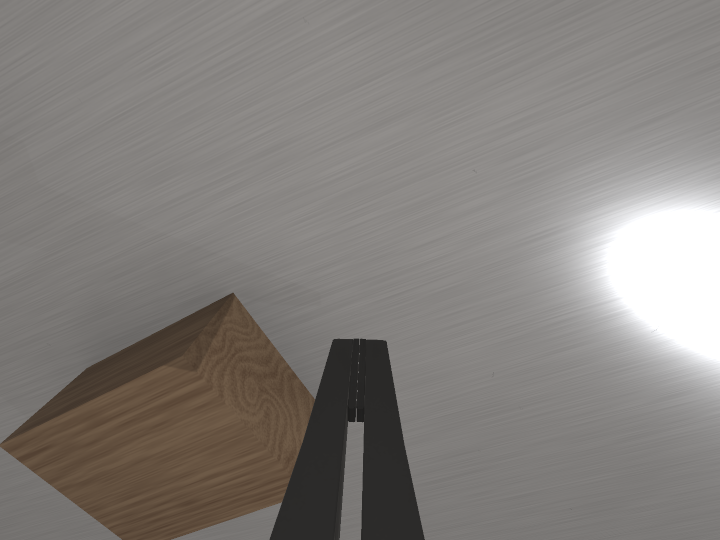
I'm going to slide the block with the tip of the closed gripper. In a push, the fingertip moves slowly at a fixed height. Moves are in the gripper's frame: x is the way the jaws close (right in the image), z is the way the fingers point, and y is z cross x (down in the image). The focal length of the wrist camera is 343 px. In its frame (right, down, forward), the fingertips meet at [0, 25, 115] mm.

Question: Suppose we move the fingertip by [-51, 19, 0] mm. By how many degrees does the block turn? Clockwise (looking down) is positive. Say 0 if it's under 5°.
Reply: -11

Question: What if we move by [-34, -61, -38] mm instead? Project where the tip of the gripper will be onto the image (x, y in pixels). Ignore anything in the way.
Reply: [146, 167]

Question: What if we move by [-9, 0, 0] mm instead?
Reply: [333, 344]
